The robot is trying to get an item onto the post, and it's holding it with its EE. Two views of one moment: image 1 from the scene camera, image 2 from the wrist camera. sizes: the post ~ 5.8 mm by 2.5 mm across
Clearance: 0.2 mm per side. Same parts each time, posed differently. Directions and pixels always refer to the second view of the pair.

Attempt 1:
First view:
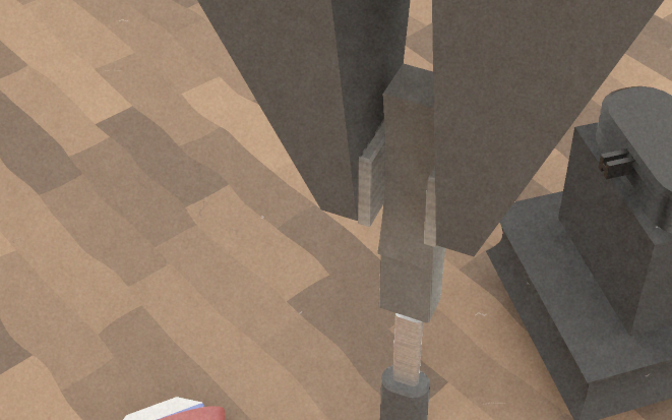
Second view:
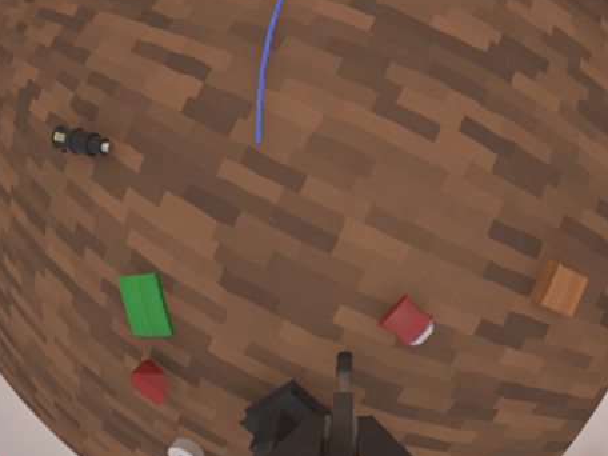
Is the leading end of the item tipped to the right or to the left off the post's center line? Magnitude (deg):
0°

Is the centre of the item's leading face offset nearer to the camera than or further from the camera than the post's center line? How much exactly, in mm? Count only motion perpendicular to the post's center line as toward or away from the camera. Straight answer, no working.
0 mm

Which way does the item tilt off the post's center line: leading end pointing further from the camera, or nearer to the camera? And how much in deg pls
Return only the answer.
0°
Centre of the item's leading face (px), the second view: (343, 397)

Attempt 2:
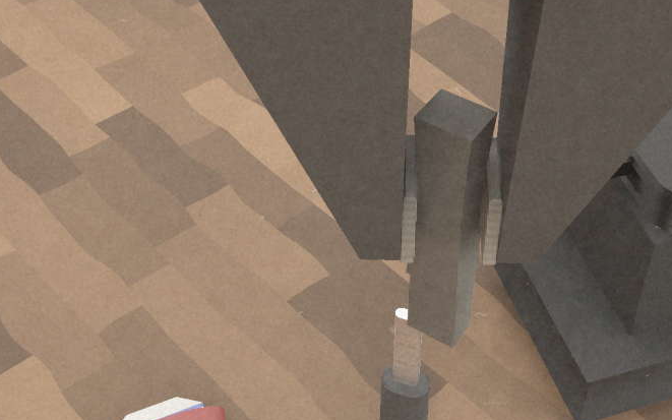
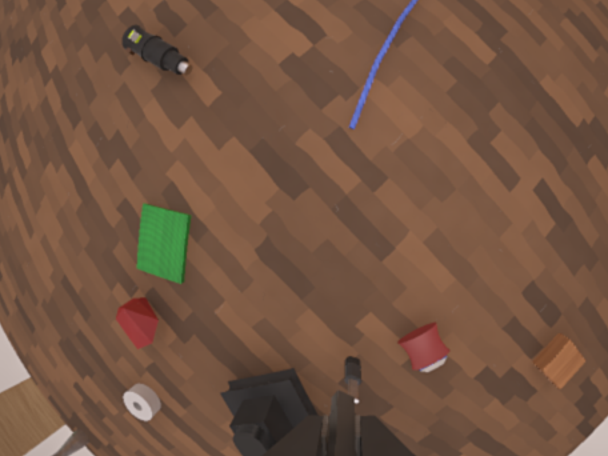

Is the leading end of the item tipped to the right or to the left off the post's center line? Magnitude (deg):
0°

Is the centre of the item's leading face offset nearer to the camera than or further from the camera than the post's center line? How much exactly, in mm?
2 mm nearer

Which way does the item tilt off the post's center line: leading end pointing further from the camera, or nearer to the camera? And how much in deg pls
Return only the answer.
0°
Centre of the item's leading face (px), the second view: (343, 397)
